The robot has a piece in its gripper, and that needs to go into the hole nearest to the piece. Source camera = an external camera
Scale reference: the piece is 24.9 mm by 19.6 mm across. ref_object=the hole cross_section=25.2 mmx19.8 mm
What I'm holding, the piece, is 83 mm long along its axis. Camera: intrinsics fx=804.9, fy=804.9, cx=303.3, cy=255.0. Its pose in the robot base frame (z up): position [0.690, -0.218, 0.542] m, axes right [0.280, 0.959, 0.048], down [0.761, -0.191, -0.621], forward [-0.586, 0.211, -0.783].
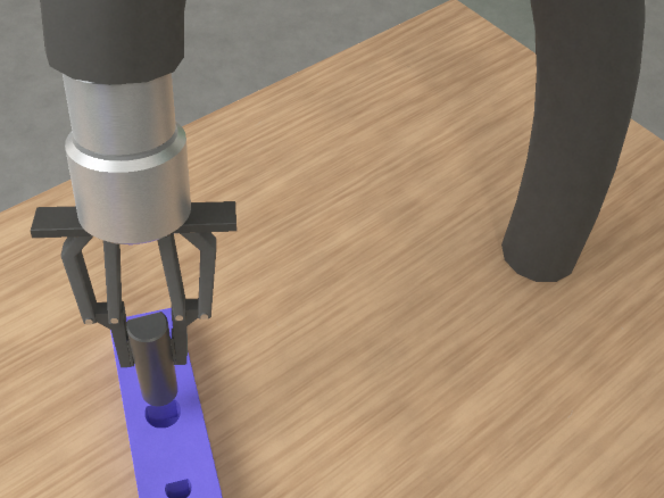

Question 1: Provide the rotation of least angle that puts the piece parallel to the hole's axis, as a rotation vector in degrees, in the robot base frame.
[0, 0, 0]

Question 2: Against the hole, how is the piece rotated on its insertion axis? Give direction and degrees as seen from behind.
Anticlockwise 3°

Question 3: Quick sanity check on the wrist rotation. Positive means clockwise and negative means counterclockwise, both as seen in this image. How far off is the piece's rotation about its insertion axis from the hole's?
-3°

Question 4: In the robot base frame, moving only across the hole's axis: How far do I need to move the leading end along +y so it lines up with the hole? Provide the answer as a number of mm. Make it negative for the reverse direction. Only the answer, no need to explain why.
-0.6

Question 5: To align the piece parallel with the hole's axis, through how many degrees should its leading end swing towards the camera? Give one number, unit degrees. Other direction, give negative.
0

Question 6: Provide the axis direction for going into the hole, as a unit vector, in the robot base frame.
[0.00, 0.00, -1.00]

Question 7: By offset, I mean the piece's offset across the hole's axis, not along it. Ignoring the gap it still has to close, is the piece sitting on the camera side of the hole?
No
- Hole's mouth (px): [162, 411]
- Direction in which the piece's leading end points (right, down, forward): [-0.05, 0.62, 0.78]
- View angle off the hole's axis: 28 degrees
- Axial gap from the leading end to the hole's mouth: 22.6 mm
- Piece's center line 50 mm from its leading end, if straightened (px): [152, 352]
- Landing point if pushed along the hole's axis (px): [162, 406]
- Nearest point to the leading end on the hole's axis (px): [159, 396]
